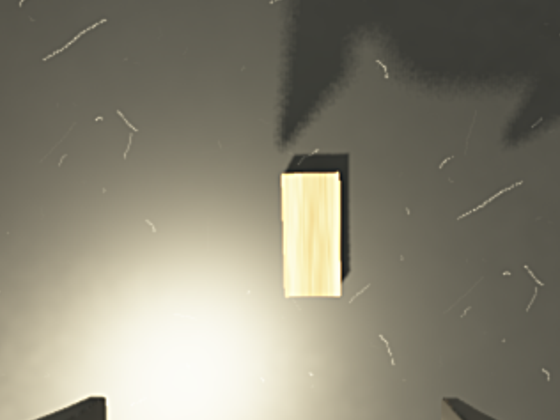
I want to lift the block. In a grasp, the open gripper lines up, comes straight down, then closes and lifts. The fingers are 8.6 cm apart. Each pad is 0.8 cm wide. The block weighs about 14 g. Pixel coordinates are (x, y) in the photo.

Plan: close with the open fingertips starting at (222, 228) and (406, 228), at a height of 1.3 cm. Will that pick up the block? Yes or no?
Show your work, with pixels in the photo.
Way in: clear.
The fingers overlap it by 0.3 cm from their tips.
Width at the pads: 2.5 cm
Once gripped, the pads press on it head-on.
Weight: about 14 g
Center of mass: (311, 233), 0.3 cm horizontally from the middle of where it's gripped
The pads can hold that.
Answer: Yes
